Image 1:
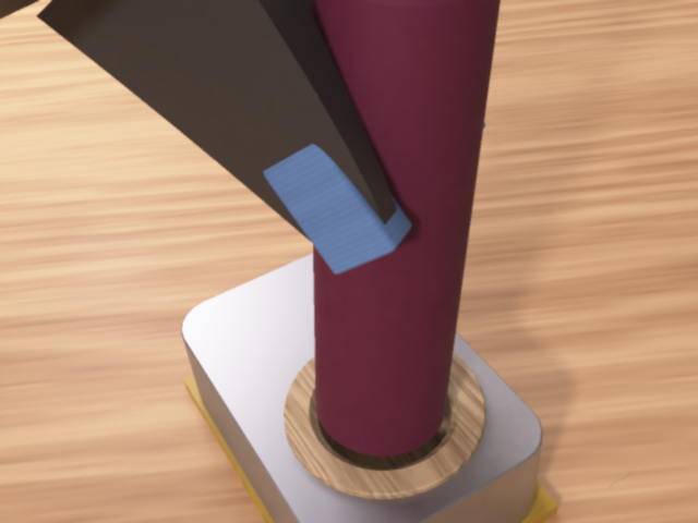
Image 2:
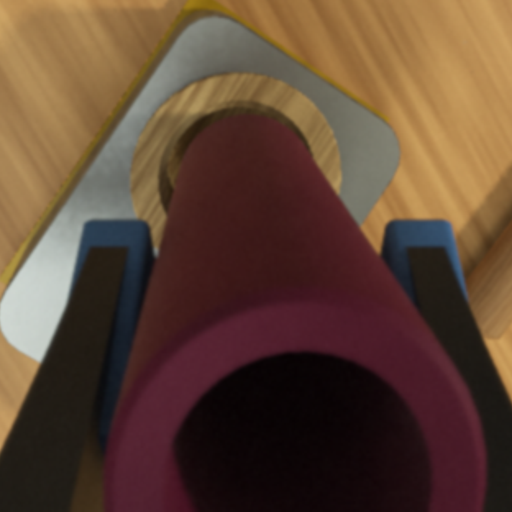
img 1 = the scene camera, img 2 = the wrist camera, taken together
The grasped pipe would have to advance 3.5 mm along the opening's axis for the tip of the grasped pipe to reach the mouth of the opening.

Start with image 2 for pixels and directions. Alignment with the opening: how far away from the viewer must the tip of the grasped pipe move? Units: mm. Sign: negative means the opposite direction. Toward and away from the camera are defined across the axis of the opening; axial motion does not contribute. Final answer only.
-1
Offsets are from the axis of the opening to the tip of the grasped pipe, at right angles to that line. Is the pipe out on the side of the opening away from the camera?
Yes
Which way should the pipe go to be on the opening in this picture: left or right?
left
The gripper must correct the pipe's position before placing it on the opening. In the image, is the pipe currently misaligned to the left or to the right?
To the right
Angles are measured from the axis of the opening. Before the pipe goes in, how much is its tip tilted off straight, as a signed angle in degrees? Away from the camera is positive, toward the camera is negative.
+4.6°
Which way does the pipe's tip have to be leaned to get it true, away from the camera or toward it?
Toward
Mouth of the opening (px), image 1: (383, 405)
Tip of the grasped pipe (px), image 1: (380, 402)
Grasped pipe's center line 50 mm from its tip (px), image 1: (389, 250)
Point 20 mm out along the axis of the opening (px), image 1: (380, 354)
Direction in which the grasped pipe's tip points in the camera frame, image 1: [-0.01, 0.75, 0.66]
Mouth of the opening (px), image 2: (237, 178)
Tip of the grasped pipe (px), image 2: (246, 182)
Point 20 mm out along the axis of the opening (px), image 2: (246, 204)
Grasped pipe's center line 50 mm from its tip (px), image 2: (258, 248)
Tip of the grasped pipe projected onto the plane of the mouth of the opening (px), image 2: (245, 178)
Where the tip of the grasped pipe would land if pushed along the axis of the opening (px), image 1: (381, 411)
